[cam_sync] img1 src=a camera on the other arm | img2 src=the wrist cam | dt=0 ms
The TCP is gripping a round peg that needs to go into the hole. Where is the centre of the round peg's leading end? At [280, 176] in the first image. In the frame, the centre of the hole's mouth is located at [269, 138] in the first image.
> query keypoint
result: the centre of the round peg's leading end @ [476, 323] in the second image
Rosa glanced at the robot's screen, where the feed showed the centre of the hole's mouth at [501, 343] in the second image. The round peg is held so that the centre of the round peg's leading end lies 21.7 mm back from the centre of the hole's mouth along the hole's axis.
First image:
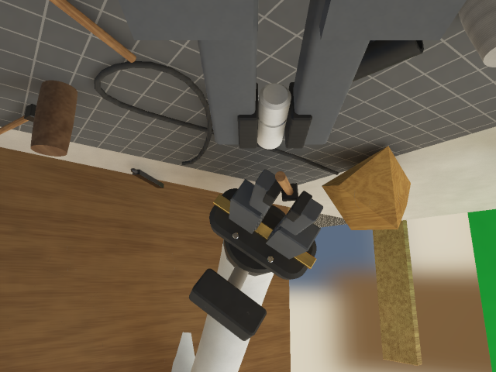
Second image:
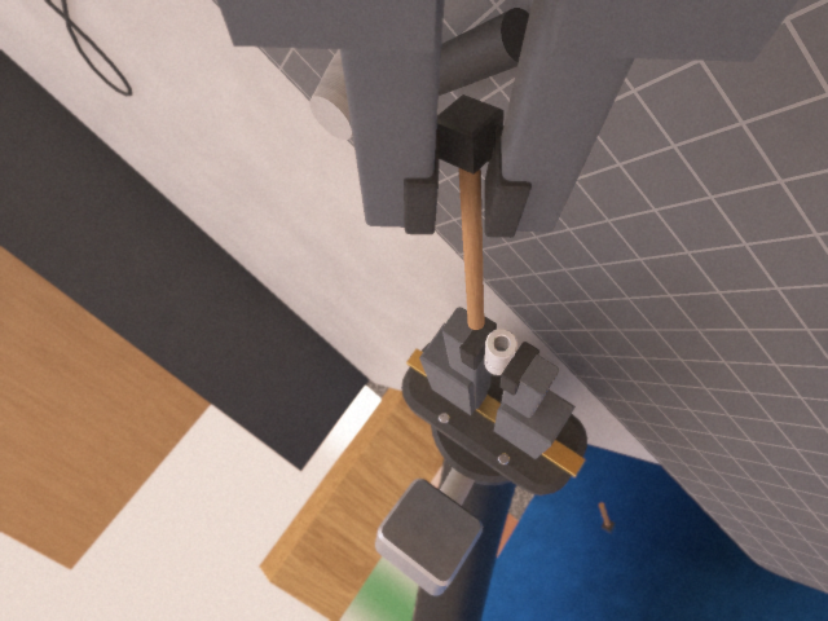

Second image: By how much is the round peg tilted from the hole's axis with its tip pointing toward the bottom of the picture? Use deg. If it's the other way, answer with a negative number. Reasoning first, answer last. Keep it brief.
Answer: Tip at [476, 323]
50 mm back along its center line: [469, 165]
If it were straight, that would be at [478, 238]
The difference has a component of 80.1 px toward the top of the picture
At about 5.05 px/mm, that's 80.1 / 5.05 = 15.9 mm
Its rear end leans asin(15.9 / 50) = 19° that way, so its tip points toward the bottom of the picture
Answer: 19
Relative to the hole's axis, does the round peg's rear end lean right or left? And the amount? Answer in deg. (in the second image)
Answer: Left, 1°
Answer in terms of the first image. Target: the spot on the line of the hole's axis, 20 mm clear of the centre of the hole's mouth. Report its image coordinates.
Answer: [265, 163]
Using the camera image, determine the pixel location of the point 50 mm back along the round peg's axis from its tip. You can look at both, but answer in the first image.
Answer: [289, 191]
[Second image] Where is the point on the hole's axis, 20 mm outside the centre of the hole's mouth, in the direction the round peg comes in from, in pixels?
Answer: [505, 323]
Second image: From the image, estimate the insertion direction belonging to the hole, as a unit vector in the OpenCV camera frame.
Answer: [0.09, 0.31, 0.95]
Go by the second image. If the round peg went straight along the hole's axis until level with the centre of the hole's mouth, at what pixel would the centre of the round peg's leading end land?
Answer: [475, 345]
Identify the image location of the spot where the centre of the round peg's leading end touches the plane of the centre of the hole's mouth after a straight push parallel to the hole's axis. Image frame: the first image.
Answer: [287, 150]
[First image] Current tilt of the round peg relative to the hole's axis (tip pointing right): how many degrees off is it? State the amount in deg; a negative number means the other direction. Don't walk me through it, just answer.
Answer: -8
